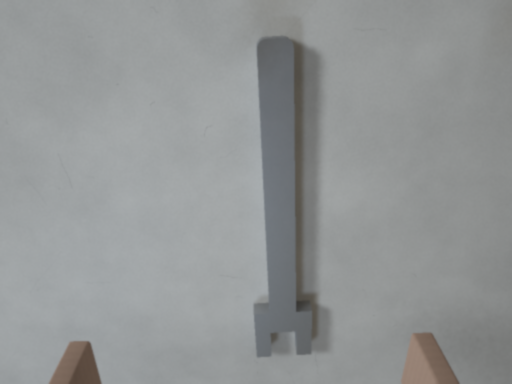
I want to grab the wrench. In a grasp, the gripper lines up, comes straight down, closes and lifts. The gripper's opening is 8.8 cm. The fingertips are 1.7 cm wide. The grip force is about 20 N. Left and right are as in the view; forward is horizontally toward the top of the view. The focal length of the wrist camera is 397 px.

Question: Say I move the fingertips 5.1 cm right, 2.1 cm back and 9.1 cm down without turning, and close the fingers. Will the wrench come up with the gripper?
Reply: No
